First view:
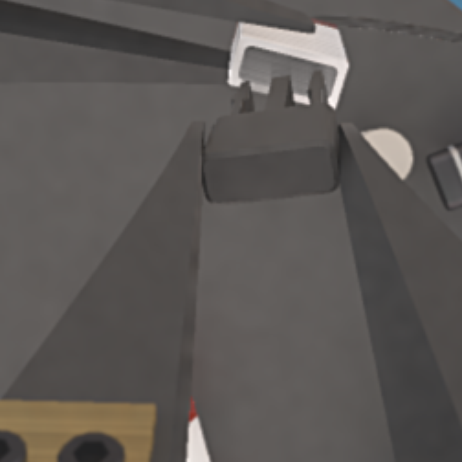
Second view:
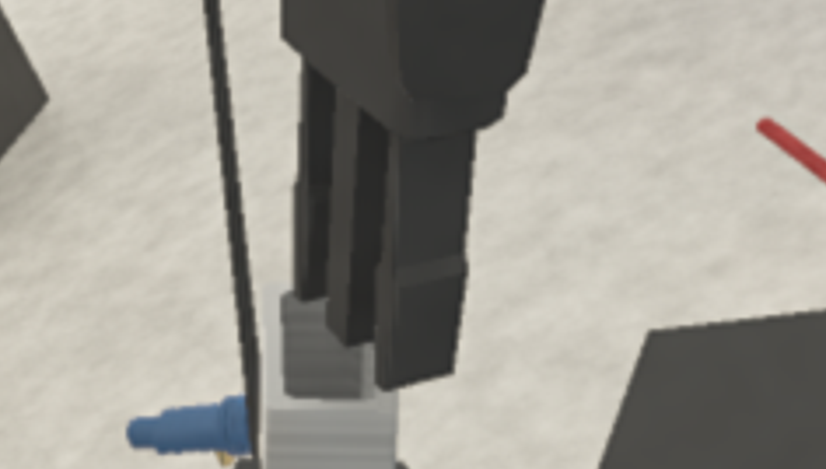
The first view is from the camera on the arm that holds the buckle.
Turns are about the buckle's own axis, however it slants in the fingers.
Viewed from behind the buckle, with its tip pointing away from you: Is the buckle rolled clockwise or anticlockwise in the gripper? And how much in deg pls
11 degrees anticlockwise
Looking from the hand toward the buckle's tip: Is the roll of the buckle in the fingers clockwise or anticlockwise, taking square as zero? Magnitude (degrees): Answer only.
11 degrees anticlockwise
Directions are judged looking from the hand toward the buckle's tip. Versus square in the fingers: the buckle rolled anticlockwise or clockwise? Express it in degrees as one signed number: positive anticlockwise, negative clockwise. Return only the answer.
11
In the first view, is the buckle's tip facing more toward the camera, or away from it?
Away
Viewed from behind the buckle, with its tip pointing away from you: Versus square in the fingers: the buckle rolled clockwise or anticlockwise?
Anticlockwise
